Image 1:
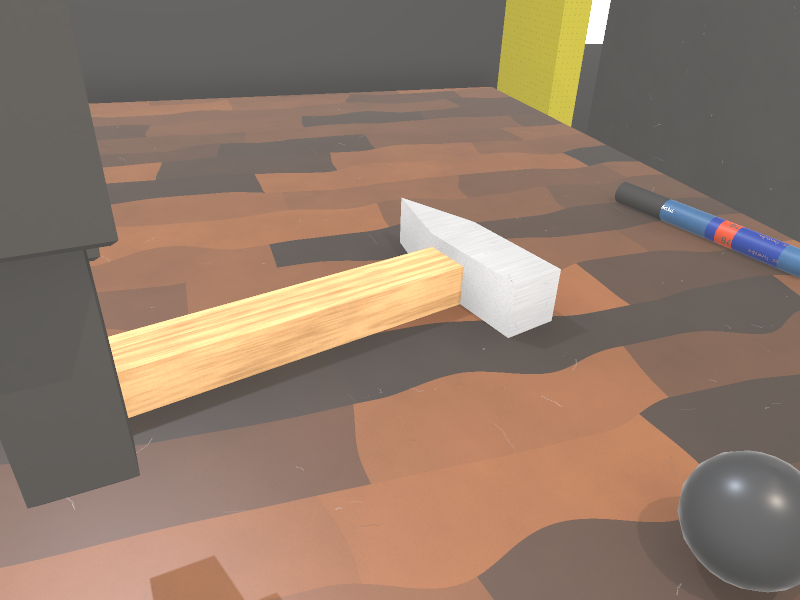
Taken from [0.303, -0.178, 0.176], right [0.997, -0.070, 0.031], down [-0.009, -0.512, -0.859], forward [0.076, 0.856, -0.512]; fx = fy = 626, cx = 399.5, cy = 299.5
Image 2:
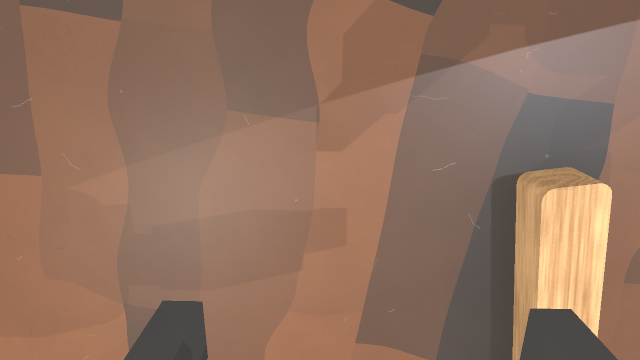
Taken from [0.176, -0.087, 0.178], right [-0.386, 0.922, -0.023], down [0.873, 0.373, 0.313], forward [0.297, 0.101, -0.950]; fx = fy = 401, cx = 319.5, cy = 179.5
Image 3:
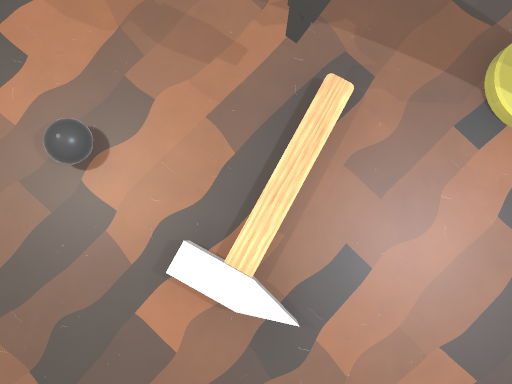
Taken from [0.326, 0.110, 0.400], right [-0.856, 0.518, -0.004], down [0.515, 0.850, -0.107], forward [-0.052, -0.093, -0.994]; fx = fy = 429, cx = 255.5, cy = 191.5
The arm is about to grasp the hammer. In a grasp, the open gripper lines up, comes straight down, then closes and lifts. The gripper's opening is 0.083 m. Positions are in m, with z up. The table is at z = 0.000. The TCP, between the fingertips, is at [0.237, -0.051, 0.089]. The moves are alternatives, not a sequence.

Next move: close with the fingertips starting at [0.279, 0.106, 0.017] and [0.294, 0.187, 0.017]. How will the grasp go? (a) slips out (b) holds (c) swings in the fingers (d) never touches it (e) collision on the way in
e

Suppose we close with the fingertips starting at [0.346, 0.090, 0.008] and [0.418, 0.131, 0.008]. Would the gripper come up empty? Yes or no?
No
